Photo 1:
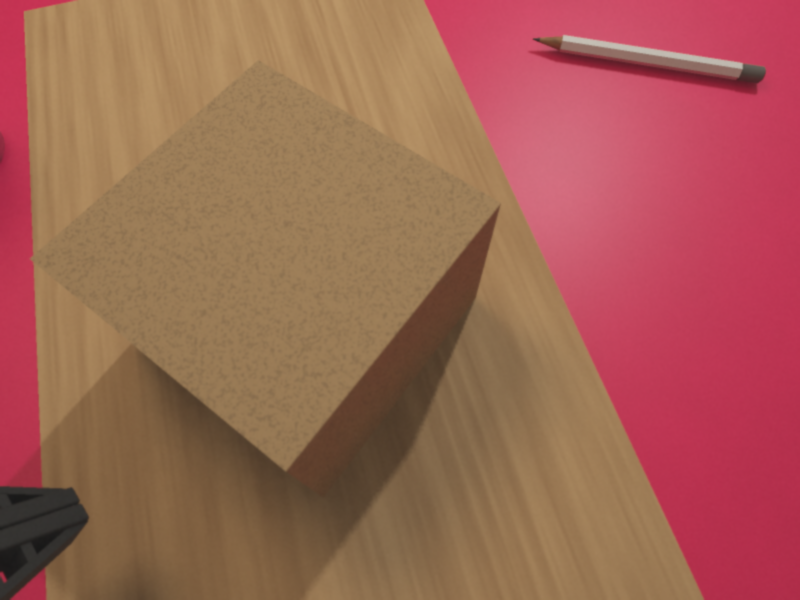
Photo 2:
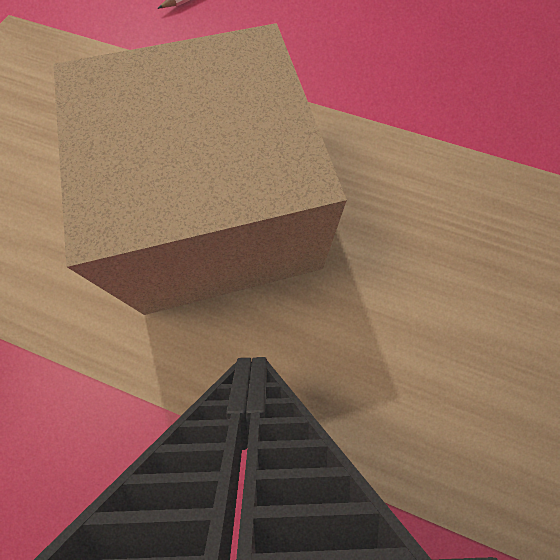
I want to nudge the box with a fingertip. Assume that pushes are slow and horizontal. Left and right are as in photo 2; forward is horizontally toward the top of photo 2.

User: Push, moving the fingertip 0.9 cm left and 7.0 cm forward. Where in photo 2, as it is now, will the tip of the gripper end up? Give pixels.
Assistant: (237, 219)

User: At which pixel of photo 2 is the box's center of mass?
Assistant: (205, 179)

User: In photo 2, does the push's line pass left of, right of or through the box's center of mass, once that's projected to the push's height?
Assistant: Right of it

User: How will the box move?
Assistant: It slides, and turns counterclockwise by about 5° (seen from above).
